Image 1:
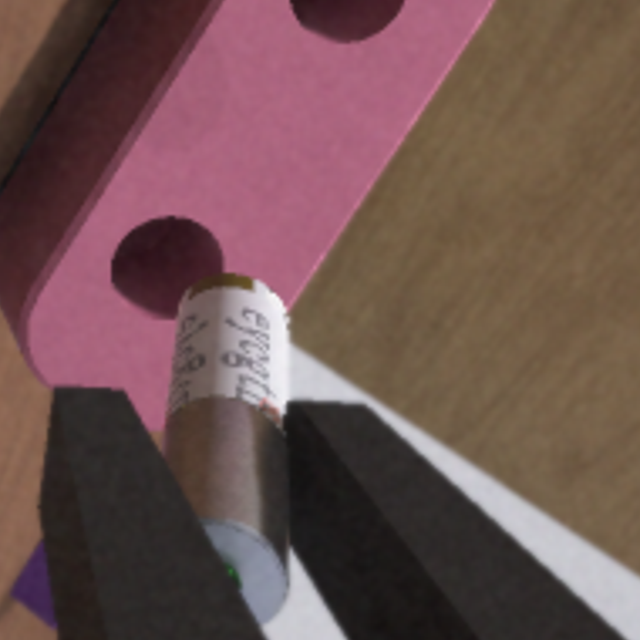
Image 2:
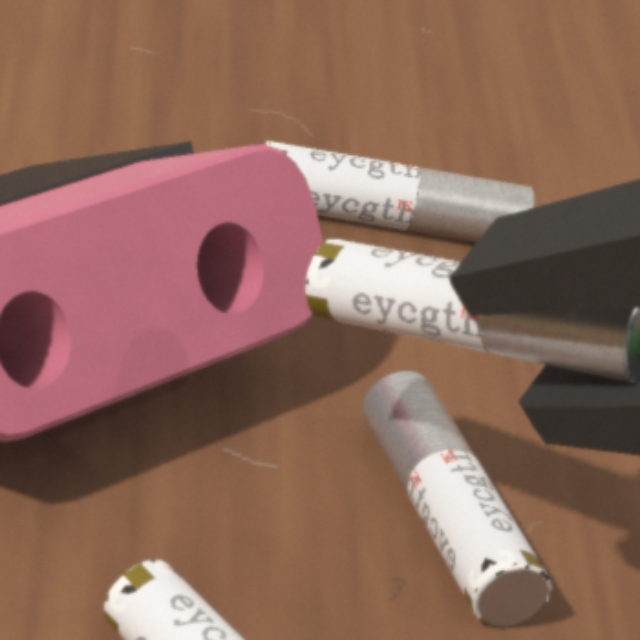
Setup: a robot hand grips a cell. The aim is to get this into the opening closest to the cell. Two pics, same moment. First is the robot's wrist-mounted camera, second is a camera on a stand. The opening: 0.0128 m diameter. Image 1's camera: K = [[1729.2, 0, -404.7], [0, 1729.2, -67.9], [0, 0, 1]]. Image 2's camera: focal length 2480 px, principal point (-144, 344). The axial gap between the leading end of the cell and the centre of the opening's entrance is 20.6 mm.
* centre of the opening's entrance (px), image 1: (167, 268)
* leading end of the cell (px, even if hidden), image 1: (232, 319)
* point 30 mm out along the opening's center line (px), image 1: (260, 402)
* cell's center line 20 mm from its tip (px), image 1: (226, 420)
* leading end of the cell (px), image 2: (324, 277)
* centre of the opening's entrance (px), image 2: (230, 268)
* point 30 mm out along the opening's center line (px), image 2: (394, 253)
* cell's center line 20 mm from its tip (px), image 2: (462, 304)
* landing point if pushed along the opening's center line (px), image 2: (214, 286)
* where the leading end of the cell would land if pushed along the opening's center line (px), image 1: (171, 235)

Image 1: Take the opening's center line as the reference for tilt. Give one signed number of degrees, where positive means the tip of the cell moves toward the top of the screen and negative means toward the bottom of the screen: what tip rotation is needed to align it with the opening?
-2

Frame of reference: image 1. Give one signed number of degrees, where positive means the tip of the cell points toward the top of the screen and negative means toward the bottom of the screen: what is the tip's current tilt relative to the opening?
2

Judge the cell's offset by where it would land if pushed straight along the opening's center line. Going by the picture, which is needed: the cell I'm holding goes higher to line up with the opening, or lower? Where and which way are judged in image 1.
lower

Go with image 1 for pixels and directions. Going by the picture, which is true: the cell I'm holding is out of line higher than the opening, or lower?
higher

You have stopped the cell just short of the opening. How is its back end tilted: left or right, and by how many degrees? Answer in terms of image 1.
Left, 20°

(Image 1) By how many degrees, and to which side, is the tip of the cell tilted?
20° to the right

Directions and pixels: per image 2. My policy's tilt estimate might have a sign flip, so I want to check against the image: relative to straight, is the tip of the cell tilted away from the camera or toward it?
The tip is tilted toward the camera.
